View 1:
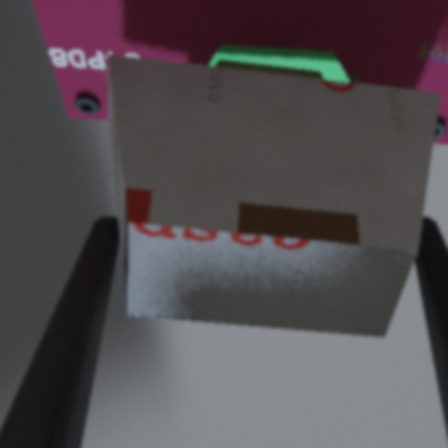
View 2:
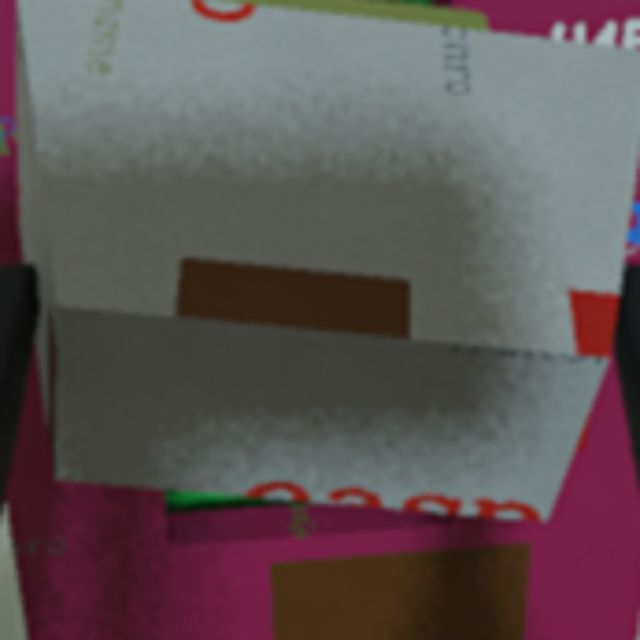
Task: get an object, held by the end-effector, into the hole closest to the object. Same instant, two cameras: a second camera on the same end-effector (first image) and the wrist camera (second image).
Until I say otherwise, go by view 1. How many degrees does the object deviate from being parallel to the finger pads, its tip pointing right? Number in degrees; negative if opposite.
0
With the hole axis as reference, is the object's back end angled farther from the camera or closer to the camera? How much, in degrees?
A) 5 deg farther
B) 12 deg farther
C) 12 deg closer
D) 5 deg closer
C
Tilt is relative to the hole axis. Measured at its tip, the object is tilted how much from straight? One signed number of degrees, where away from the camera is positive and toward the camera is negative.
+12°
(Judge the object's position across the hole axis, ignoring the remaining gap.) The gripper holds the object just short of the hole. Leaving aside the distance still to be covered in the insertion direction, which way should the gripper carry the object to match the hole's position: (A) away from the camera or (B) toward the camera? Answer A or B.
B
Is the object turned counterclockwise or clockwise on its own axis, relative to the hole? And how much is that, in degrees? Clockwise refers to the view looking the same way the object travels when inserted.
clockwise, 8 deg
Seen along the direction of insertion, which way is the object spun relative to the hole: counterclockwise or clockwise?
It's spun clockwise.
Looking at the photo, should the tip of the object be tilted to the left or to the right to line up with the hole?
To the right.
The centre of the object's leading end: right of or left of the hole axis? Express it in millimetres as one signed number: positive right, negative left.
-1.7
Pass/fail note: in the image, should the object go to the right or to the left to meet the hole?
To the right
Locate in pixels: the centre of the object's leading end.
(266, 88)
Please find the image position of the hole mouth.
(276, 77)
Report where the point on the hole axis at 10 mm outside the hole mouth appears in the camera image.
(271, 113)
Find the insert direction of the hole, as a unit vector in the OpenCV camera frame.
[0.11, -0.82, 0.57]
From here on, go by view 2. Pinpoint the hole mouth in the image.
(302, 43)
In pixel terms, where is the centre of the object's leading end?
(321, 39)
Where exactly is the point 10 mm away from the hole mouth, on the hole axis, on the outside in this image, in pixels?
(311, 80)
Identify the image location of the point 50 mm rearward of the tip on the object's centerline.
(320, 384)
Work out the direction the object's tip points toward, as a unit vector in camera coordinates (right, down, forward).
[0.00, -0.69, 0.72]
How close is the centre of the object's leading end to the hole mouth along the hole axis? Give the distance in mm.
2.1 mm
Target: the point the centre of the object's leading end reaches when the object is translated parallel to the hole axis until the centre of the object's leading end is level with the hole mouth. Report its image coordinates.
(319, 32)
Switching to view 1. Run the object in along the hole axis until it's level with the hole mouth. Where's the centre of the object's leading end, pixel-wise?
(267, 81)
